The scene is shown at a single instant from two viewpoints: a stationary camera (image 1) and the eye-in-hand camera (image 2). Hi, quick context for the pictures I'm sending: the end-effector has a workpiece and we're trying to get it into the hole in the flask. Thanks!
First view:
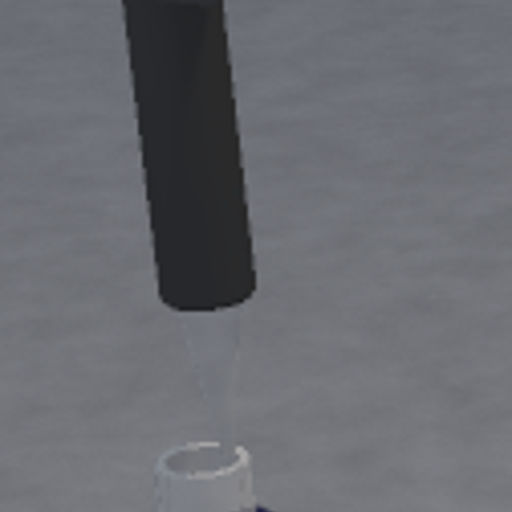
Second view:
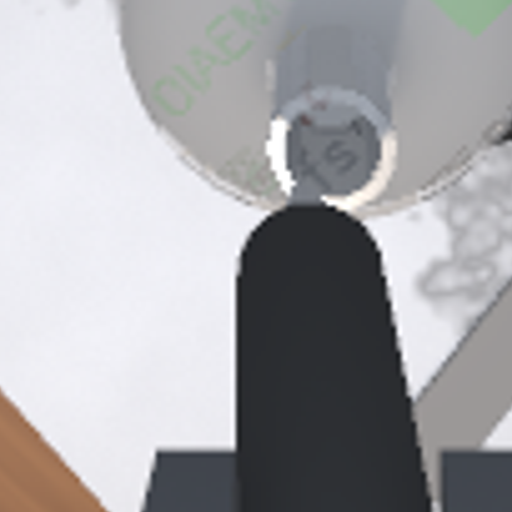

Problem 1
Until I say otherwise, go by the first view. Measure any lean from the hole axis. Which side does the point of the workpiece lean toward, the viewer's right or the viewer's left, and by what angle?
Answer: The viewer's right, 2°
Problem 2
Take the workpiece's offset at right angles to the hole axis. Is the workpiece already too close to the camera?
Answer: Yes
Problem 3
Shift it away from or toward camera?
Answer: Away
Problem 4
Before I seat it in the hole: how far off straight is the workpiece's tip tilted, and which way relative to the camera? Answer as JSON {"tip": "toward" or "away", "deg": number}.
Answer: {"tip": "toward", "deg": 2}
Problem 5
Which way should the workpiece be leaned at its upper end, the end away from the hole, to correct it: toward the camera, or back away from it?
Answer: Toward the camera
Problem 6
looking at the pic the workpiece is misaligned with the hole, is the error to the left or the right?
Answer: to the right
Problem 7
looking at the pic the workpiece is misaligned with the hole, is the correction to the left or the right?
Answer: to the left
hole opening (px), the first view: x=201, y=460
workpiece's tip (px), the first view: x=228, y=455
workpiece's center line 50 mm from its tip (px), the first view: x=188, y=132
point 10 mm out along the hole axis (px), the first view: x=196, y=397
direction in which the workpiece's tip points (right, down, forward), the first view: [0.10, 0.95, 0.29]
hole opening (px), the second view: x=332, y=149
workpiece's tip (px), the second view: x=301, y=185
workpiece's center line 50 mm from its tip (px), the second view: x=321, y=388
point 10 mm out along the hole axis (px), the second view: x=333, y=182
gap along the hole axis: 1.5 mm
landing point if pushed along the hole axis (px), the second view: x=301, y=180
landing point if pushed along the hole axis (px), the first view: x=229, y=465
